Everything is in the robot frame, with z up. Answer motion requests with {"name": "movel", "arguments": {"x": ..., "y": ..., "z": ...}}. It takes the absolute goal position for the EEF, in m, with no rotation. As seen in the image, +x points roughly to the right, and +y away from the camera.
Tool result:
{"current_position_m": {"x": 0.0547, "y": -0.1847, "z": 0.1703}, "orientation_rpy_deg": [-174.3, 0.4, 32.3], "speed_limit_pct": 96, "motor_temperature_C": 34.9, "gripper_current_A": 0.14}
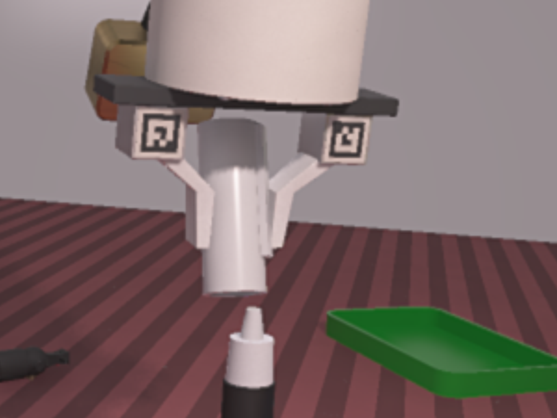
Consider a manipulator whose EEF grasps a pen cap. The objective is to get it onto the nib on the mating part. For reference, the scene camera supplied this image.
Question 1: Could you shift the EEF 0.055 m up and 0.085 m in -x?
{"name": "movel", "arguments": {"x": -0.0303, "y": -0.1847, "z": 0.2253}}
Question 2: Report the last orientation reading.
[-174.3, 0.4, 32.3]
